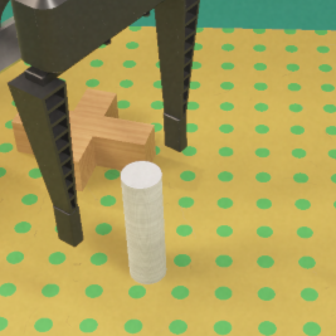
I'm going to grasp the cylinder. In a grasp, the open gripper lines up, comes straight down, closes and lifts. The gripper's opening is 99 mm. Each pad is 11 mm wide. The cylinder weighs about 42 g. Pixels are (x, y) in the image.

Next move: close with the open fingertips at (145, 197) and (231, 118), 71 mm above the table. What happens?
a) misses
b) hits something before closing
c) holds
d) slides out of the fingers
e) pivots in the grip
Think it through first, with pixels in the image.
Way in: a finger hits the cylinder at (142, 186).
Answer: b
